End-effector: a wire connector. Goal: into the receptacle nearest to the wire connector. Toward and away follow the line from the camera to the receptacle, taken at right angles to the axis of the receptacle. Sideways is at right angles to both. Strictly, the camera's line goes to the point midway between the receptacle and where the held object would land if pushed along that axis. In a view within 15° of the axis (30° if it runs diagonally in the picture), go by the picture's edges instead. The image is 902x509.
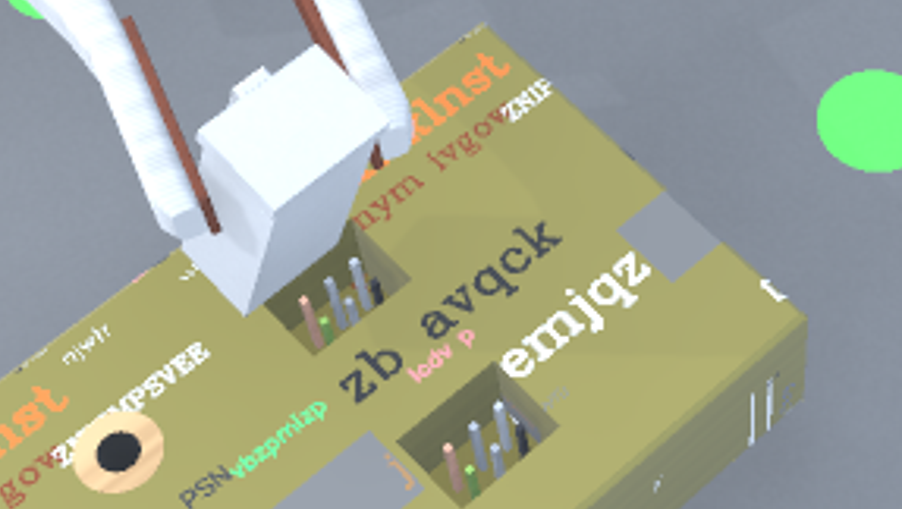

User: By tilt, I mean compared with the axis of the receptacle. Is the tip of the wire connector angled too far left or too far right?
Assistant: Too far left
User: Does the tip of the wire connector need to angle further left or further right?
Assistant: Further right
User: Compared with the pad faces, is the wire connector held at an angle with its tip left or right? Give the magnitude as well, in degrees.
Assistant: Left, 12.1°
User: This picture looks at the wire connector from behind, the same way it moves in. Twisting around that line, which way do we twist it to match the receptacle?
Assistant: Clockwise.
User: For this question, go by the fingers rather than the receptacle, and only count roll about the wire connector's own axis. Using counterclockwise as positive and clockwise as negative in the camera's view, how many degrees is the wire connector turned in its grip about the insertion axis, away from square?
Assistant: +20.0°
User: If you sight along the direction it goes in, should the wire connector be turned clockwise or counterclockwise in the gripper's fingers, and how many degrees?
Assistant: Clockwise, 20.0 degrees
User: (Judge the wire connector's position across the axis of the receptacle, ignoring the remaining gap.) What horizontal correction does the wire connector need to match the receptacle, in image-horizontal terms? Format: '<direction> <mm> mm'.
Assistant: right 5 mm
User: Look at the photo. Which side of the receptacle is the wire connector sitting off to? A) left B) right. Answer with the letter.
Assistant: A
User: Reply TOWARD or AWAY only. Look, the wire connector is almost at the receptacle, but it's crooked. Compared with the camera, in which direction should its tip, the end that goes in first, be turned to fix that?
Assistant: TOWARD
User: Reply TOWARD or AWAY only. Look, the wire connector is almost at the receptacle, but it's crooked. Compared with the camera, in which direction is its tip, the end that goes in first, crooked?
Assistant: AWAY
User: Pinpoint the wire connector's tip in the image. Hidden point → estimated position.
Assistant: [259, 247]
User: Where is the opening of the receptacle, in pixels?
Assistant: [332, 286]
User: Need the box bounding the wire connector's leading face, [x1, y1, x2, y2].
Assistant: [180, 179, 336, 318]
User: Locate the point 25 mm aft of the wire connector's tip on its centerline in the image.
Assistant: [293, 135]
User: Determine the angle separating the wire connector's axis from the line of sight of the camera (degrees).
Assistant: 22.4°
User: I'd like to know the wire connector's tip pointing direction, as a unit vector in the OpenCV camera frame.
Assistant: [-0.31, 0.40, 0.86]
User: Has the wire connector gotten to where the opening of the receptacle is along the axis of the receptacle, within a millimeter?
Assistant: No
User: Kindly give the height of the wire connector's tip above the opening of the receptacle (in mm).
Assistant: 8 mm
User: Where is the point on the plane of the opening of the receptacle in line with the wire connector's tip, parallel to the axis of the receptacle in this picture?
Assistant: [274, 287]
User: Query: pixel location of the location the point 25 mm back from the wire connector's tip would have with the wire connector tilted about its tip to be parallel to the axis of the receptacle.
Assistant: [205, 97]
